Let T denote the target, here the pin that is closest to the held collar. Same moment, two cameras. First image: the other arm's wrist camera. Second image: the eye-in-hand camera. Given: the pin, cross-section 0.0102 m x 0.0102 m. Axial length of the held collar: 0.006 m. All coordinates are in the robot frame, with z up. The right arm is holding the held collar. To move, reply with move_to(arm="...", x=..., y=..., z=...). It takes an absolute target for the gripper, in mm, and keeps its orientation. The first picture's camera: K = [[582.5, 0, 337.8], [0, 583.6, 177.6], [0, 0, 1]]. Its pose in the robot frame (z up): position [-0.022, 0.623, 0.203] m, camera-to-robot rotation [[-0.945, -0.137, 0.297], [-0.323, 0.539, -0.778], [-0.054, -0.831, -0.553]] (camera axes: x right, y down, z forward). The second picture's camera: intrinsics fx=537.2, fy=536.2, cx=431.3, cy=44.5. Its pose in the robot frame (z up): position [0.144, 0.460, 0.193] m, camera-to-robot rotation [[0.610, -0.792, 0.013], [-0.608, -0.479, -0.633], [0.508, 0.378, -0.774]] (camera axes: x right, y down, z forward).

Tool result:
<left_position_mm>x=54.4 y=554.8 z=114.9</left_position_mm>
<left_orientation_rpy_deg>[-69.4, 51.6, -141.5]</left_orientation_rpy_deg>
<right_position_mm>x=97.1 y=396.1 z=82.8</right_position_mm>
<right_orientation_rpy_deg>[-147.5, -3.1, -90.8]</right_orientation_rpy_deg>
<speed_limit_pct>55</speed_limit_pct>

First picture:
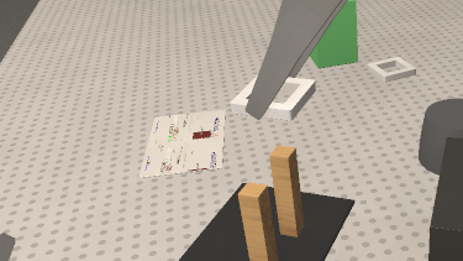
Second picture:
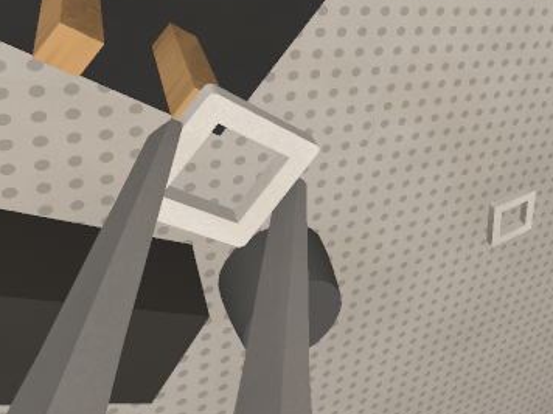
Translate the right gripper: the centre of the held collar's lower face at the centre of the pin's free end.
move_to(arm="right", x=96.2, y=396.5, z=55.3)
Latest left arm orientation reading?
[-69.4, 51.6, -141.5]
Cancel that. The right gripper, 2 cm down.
move_to(arm="right", x=97.1, y=396.1, z=62.8)
